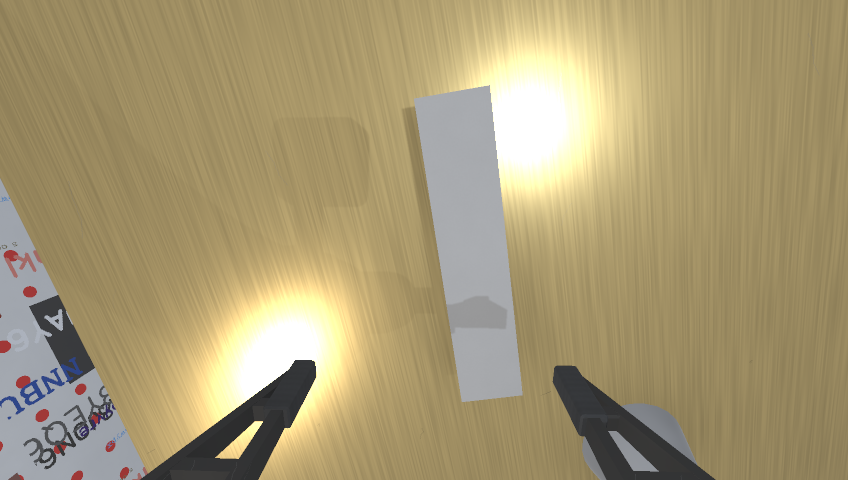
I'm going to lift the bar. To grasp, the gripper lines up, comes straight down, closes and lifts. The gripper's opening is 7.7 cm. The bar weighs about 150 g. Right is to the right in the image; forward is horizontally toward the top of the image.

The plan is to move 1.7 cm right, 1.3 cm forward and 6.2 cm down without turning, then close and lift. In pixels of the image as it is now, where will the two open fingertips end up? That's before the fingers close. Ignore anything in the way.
(390, 267) and (549, 269)

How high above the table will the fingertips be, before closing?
3.6 cm

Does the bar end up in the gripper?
No.
